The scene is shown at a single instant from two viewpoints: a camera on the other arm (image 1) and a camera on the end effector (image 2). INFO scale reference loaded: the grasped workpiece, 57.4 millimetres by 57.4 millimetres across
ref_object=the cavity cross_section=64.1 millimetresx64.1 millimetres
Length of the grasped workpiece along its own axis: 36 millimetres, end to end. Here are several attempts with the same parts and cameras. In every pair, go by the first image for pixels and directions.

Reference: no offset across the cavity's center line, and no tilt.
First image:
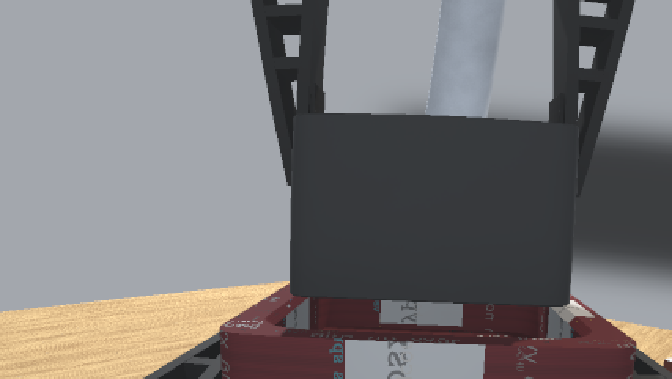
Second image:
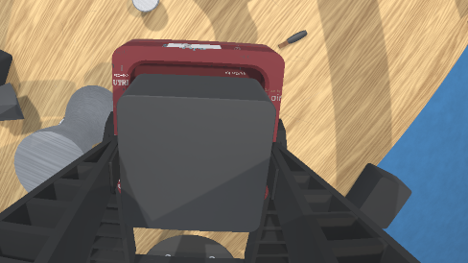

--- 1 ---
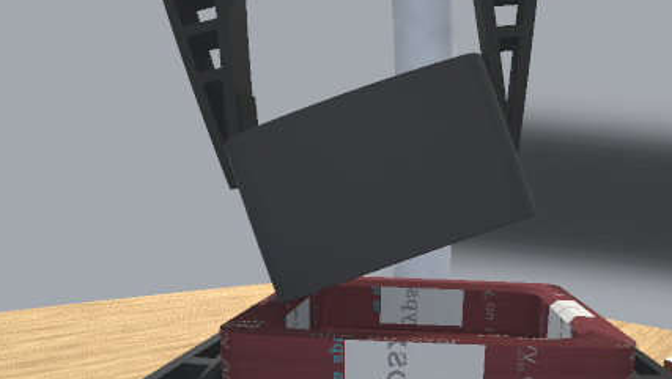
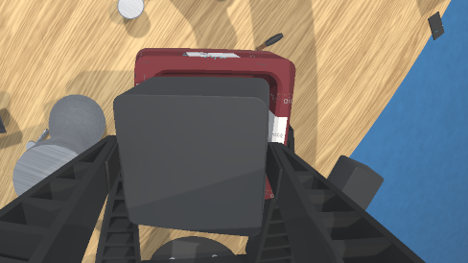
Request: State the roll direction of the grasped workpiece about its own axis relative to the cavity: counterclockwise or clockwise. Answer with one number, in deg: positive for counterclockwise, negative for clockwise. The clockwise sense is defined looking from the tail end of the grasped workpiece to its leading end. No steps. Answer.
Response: 4.4
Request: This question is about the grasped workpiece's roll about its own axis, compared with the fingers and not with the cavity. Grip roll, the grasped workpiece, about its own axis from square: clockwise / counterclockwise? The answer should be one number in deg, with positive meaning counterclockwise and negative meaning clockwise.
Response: 4.4
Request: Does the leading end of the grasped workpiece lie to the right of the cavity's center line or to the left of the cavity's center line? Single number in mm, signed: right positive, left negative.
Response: -6.3
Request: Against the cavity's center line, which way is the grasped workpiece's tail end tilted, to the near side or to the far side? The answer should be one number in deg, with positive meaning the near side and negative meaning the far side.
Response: -1.3
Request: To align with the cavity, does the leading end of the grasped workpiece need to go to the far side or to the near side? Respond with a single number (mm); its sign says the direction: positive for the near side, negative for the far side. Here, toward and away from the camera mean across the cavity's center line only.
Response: 4.3
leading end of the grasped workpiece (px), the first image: (405, 251)
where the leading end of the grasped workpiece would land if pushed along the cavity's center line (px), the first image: (404, 298)

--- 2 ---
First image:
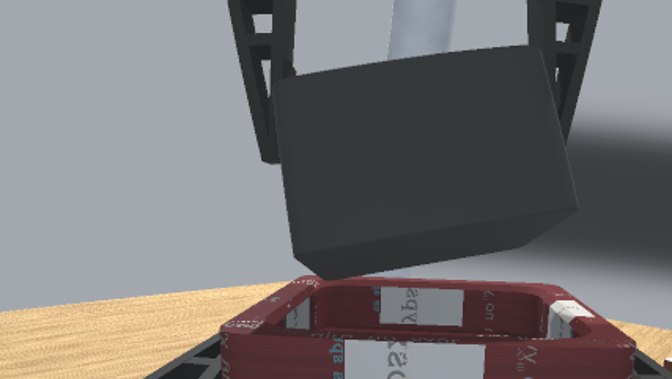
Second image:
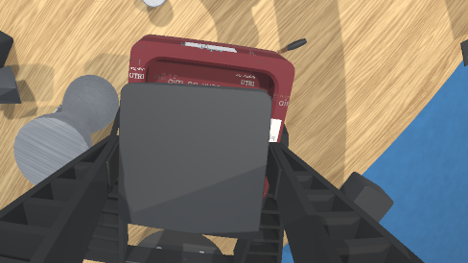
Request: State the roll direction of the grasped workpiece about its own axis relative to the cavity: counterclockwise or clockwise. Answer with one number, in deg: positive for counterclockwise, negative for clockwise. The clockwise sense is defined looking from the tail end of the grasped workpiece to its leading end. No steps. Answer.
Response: 5.2
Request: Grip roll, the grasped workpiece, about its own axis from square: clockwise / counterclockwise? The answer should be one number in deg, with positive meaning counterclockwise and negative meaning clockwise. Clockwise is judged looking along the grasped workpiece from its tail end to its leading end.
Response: -1.0
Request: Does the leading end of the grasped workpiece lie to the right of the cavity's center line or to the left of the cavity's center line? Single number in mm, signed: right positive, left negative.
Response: 0.0
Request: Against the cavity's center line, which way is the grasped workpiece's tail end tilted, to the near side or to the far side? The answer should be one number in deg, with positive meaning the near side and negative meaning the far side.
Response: -12.5
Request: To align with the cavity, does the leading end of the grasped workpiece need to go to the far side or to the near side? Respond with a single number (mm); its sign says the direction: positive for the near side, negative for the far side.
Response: -3.8
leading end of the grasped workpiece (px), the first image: (431, 250)
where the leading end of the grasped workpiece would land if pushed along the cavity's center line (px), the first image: (429, 304)
